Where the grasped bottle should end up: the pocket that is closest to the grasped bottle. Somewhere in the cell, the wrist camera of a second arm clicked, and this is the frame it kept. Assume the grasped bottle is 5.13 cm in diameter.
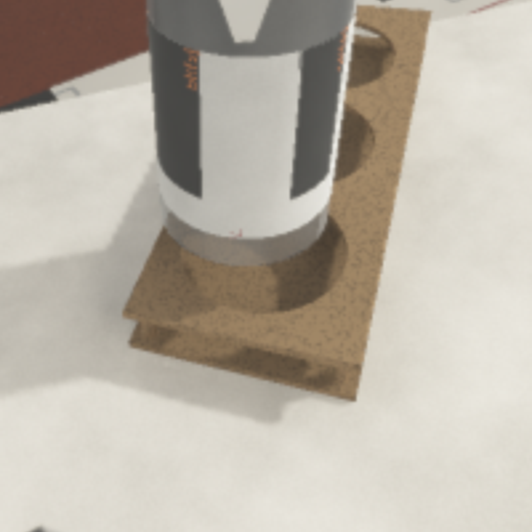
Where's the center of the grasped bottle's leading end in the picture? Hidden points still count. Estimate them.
[243, 210]
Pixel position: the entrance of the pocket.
[262, 247]
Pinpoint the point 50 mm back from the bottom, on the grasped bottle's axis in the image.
[247, 73]
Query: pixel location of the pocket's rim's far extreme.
[260, 190]
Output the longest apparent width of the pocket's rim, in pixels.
167 px
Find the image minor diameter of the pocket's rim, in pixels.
122 px
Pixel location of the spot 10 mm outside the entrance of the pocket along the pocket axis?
[262, 225]
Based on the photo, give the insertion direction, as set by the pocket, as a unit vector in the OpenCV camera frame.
[0.11, 0.70, 0.70]
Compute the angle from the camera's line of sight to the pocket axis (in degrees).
42°
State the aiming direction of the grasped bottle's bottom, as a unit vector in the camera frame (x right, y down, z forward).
[0.07, 0.72, 0.69]
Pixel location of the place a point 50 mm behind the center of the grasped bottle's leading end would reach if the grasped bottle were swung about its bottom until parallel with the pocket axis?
[239, 76]
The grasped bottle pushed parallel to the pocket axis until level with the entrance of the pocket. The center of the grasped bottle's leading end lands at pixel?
[243, 239]
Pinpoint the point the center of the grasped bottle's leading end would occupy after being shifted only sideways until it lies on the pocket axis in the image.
[262, 218]
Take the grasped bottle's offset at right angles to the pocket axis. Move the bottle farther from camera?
No
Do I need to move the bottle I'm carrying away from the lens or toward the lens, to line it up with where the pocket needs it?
I need to move it toward the lens.
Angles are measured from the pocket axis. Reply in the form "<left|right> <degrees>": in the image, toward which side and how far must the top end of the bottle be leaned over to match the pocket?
left 3
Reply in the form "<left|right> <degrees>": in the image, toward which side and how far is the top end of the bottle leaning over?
right 3
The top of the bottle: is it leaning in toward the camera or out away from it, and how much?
Out away from the camera, 2 degrees
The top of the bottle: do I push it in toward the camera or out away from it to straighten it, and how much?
In toward the camera, 2 degrees
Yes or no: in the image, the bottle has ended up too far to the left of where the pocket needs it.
Yes
